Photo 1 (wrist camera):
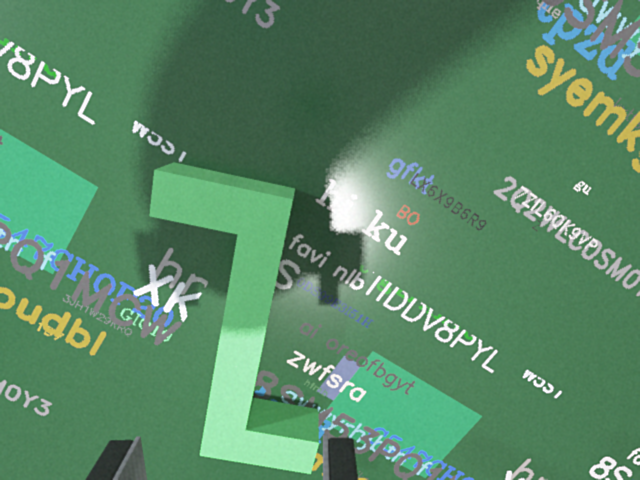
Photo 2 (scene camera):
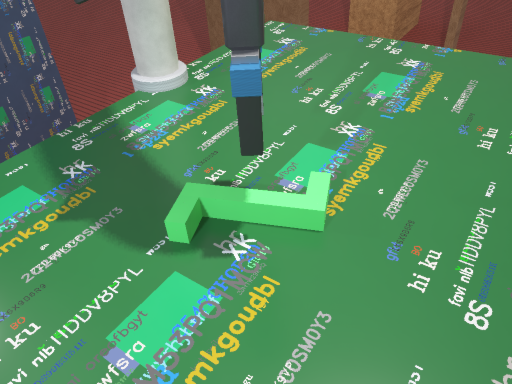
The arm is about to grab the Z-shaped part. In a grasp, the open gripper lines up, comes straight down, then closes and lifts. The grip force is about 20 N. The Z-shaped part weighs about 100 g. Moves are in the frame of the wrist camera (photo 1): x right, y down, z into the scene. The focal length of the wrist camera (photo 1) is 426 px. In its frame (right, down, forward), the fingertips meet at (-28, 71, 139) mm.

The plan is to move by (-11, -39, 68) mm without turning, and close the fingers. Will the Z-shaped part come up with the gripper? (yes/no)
yes
